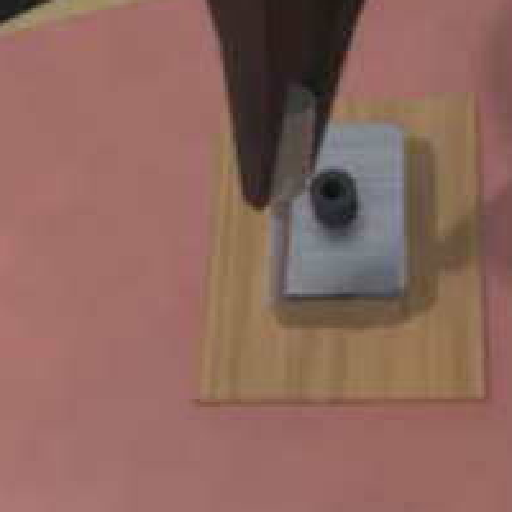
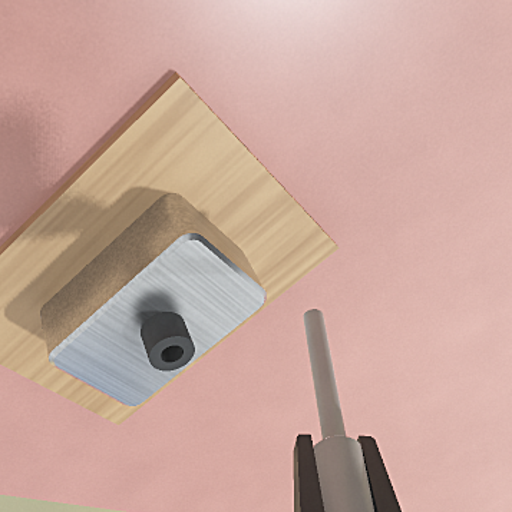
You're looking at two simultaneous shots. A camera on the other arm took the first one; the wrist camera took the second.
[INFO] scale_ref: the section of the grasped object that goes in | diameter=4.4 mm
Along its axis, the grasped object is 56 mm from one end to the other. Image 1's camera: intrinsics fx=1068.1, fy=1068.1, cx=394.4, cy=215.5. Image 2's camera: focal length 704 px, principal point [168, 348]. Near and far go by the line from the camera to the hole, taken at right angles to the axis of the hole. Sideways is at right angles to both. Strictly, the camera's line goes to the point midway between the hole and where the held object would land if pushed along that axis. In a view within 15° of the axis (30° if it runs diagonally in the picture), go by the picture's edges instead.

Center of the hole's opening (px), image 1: [332, 189]
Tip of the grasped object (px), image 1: [274, 297]
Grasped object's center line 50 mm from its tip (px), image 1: [287, 124]
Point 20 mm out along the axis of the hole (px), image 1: [323, 142]
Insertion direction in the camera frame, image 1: [0.04, 0.47, 0.88]
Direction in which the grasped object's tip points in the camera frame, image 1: [-0.13, 0.65, 0.75]
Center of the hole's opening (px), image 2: [172, 354]
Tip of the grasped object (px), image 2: [313, 316]
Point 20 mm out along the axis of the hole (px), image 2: [196, 419]
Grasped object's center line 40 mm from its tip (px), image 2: [339, 471]
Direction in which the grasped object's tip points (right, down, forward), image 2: [0.03, -0.72, 0.70]
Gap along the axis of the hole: 8 mm
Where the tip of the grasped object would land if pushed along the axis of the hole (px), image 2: [298, 293]
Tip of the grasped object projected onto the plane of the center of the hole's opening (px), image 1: [279, 312]

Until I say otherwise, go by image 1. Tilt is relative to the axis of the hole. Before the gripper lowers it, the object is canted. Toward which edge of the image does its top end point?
Right

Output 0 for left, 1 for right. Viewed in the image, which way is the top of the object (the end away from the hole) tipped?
1

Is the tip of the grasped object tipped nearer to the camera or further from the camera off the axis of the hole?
Nearer

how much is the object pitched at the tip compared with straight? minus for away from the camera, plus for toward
+10°

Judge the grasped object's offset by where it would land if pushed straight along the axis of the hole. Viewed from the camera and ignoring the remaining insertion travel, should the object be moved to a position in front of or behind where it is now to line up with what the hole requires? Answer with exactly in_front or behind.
behind

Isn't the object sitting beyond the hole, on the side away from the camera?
No

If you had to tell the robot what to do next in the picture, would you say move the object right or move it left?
I'd say move it right.

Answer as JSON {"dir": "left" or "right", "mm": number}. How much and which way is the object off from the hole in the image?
{"dir": "left", "mm": 18}
